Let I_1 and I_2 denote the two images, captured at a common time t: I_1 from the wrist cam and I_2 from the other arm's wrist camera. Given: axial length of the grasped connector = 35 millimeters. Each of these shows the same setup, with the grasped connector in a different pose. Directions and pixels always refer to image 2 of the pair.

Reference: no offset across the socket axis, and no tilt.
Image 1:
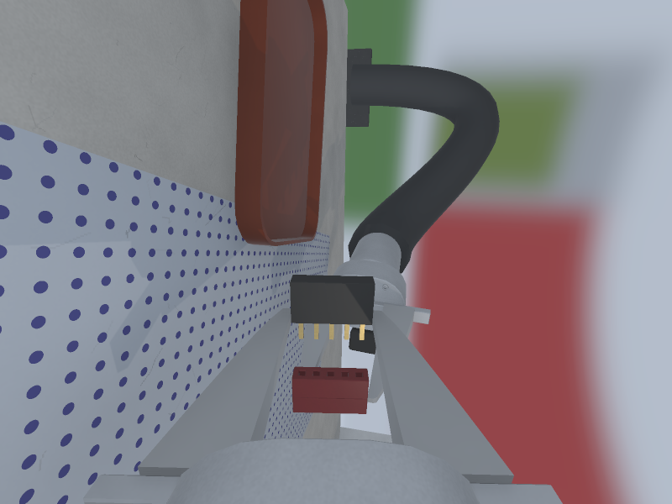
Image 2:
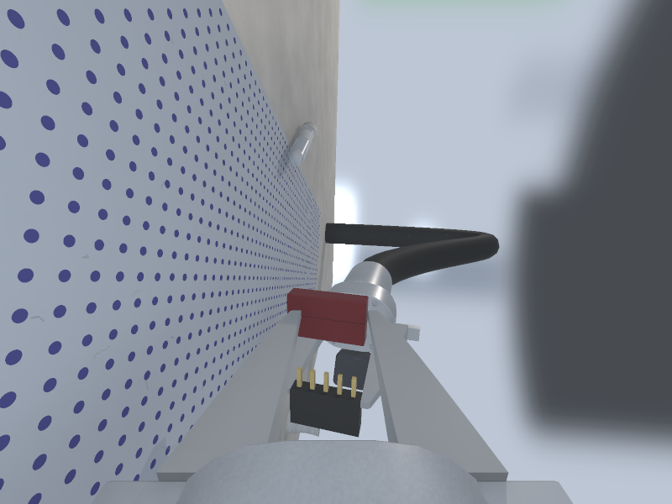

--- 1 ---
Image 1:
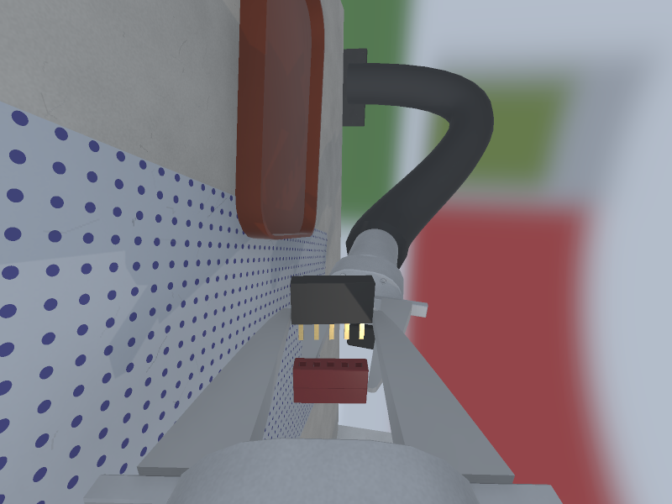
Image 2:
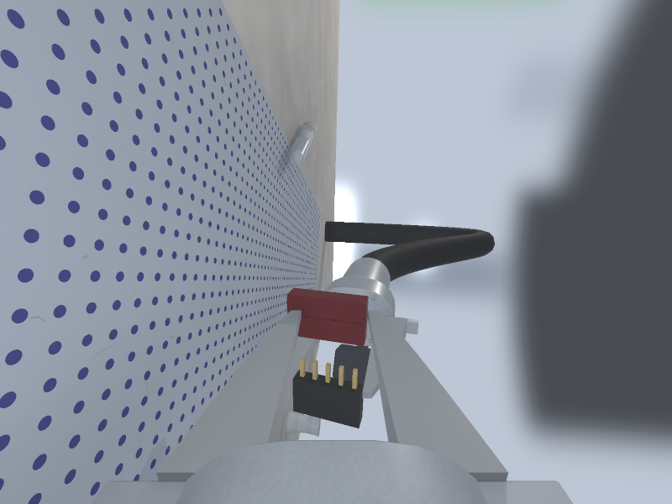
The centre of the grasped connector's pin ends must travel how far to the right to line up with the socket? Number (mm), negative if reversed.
-1

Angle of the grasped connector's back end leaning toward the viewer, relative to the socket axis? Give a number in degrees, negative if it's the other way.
0

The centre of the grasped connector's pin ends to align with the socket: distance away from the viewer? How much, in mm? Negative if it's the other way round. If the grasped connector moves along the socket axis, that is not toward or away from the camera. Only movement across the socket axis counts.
-4
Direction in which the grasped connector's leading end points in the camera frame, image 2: [0.02, -0.97, -0.24]
